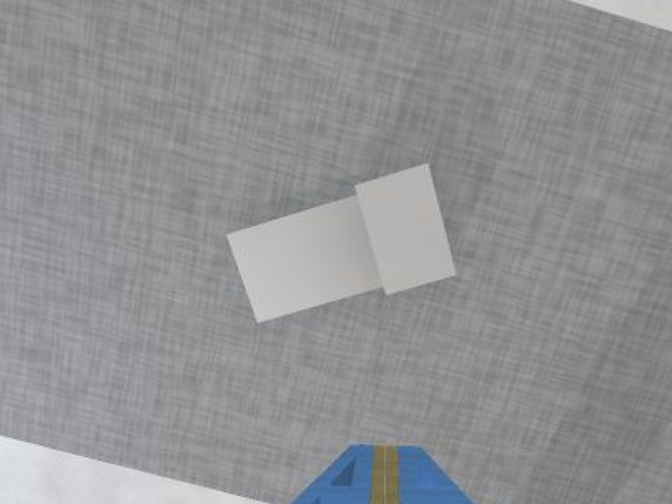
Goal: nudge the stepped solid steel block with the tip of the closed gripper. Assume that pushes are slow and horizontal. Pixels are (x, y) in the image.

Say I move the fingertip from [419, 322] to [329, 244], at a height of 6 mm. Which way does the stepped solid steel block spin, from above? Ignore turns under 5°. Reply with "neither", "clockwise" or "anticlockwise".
clockwise
